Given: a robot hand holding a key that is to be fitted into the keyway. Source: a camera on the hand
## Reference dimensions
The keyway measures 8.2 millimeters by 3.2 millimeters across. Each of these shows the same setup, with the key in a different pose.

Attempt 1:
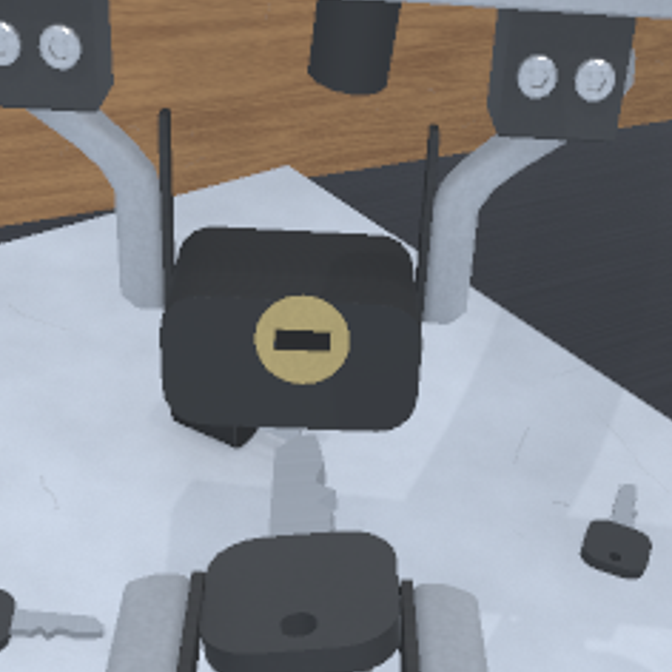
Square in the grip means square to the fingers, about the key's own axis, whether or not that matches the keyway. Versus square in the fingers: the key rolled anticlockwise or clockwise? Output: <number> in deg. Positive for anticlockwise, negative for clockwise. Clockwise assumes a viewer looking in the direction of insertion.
8
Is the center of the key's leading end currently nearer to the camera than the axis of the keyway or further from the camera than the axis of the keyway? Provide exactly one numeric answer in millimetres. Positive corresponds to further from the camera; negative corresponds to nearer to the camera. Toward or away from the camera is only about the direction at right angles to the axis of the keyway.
0
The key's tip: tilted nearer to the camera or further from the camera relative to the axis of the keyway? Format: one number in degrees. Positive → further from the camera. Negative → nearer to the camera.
0

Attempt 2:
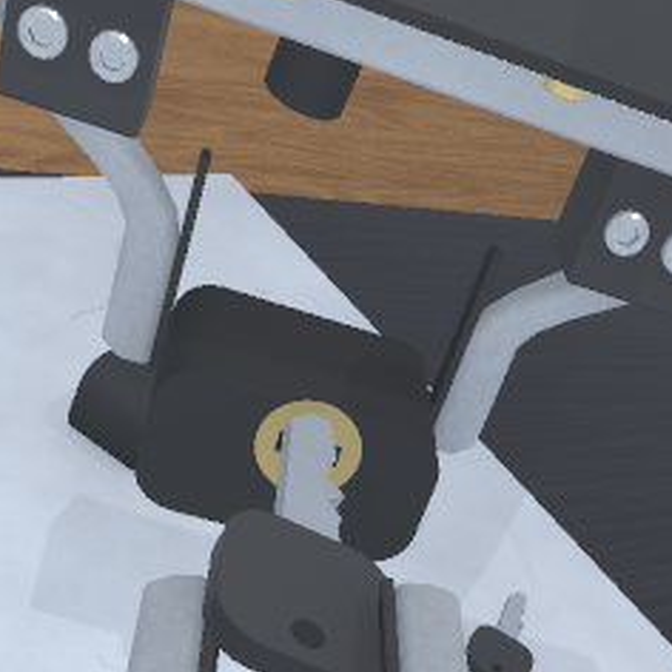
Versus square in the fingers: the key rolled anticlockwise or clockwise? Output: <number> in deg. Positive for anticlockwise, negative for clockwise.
-26
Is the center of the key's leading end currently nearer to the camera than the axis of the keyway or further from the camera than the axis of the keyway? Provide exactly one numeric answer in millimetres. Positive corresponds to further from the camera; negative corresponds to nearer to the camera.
-4
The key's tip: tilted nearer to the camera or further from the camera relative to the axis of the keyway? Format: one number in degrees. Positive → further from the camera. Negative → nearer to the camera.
-5

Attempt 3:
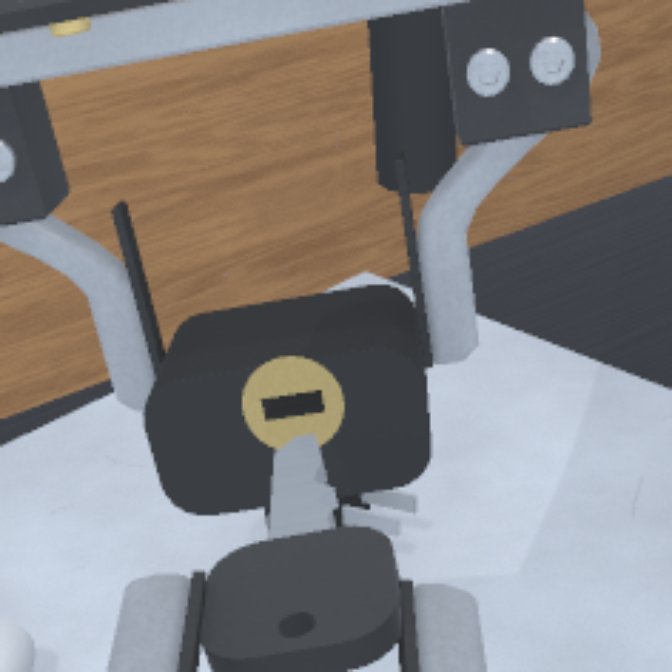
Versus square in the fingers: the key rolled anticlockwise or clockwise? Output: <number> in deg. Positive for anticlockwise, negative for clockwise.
15
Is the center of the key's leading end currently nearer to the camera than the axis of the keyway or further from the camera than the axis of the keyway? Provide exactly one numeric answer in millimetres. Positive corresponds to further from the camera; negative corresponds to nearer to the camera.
0
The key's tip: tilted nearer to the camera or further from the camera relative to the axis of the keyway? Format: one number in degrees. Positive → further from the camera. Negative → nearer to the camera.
-5

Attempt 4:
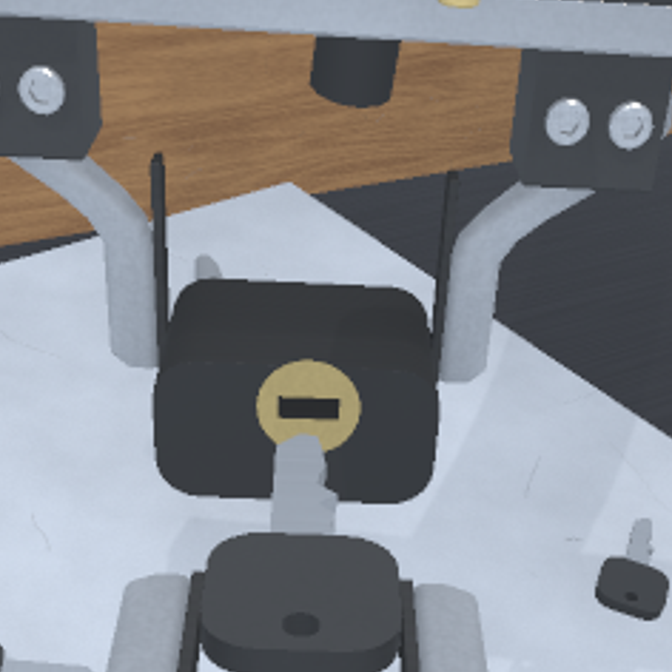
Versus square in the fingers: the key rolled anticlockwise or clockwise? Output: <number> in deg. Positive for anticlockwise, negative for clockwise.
0
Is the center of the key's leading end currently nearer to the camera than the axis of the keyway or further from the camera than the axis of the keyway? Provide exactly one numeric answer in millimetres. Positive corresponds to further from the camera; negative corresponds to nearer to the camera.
0
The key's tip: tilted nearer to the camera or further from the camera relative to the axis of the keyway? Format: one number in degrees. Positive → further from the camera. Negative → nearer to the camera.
0

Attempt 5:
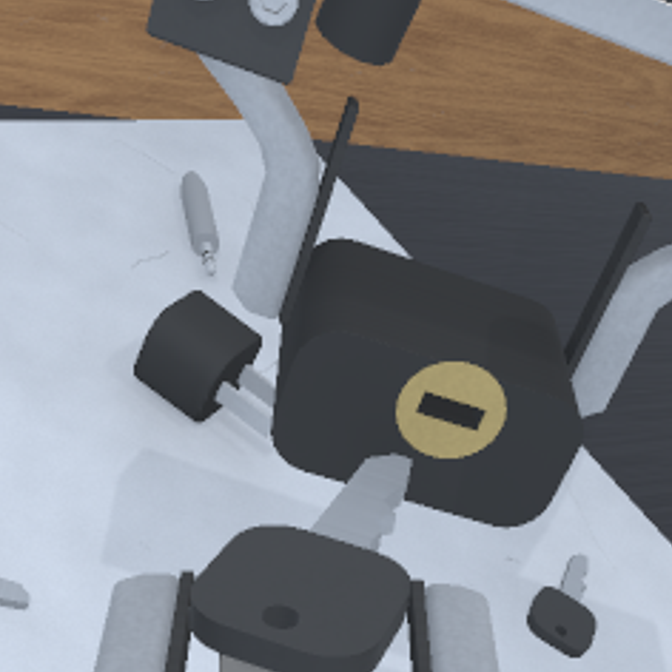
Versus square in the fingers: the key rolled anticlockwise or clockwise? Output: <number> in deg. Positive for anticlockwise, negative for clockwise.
-4
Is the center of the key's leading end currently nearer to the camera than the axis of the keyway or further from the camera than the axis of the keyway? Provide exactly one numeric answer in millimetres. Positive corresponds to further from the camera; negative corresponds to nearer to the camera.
6
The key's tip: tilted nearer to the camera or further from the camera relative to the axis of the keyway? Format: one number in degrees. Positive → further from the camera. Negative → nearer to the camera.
8

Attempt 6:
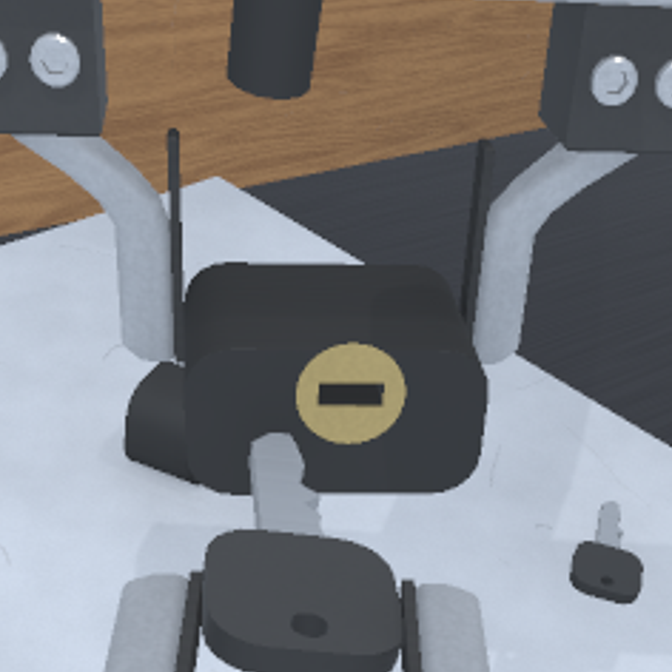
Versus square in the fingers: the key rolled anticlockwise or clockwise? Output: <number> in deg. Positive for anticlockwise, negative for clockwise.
-9
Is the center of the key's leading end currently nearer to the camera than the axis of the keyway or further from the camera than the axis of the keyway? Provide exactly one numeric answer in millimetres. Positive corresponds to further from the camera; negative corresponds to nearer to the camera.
5
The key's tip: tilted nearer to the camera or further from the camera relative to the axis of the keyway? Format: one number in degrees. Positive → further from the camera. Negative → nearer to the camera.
-1

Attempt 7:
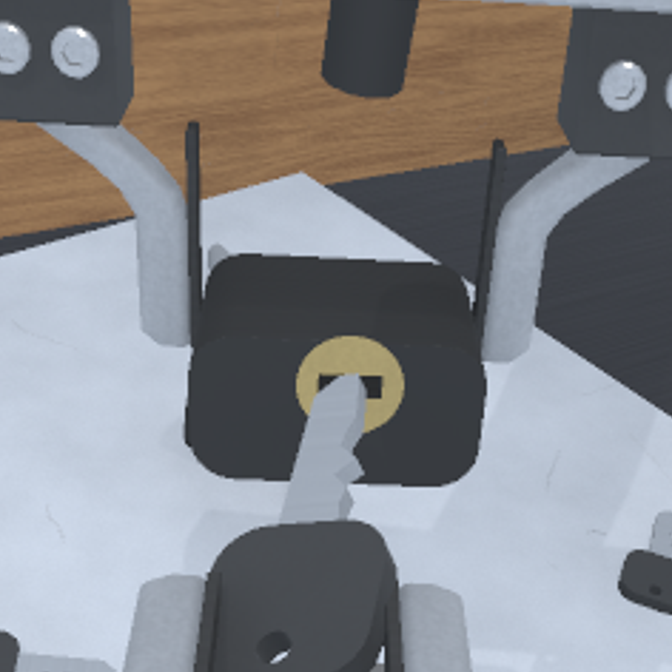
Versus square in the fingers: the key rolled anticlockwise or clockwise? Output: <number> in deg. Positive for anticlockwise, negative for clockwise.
23
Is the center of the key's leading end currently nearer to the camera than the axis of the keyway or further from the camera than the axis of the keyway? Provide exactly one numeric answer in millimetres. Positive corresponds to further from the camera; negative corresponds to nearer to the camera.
-4
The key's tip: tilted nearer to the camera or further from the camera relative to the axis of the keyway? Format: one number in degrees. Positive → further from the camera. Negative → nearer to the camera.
-18

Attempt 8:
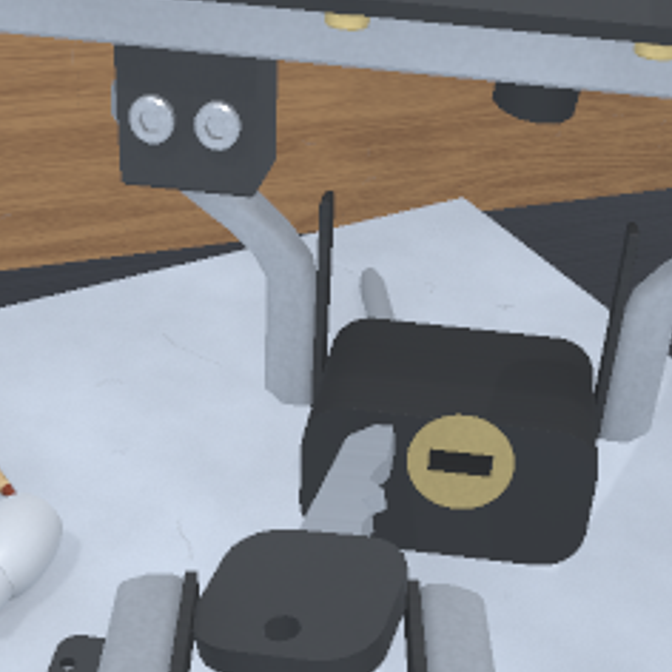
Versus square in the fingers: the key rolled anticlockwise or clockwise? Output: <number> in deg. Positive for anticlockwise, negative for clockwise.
9
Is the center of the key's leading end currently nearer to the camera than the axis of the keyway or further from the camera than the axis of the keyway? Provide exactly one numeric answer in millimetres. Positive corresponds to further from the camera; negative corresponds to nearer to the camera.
-4
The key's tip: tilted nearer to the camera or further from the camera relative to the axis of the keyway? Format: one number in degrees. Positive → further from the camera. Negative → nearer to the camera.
-5
